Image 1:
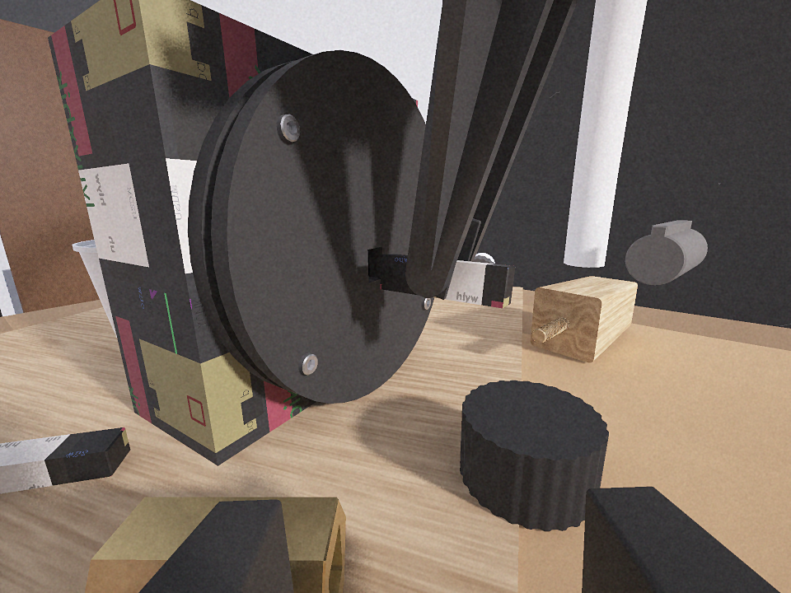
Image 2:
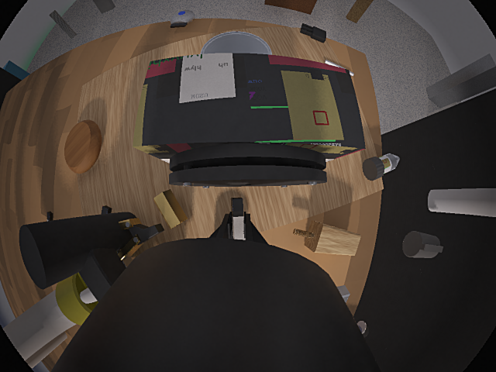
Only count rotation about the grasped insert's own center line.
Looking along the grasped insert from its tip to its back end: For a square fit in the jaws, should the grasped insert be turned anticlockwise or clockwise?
clockwise
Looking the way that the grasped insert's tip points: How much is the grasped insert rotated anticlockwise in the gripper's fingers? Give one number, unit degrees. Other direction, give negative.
-11
